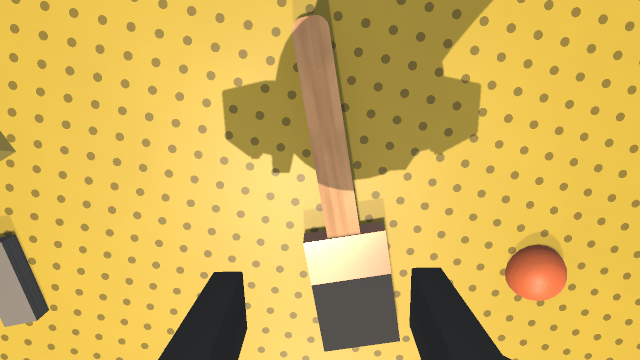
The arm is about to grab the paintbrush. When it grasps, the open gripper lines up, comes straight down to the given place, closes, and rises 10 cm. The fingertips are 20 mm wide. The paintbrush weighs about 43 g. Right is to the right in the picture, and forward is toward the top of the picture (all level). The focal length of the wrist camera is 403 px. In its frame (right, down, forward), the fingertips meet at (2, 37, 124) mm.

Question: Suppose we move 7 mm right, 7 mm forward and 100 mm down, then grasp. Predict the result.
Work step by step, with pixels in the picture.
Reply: Open fingertips: (291, 187) and (385, 185)
Their height above the table: 5 mm
Way in: clear.
The fingers overlap it by 7 mm from their tips.
Width at the pads: 20 mm
Once gripped, the pads press on it head-on.
Weight: about 43 g
Center of mass: (342, 228), 24 mm horizontally from the middle of where it's gripped
The pads can hold that.
Answer: It's held firmly, and lifts cleanly.
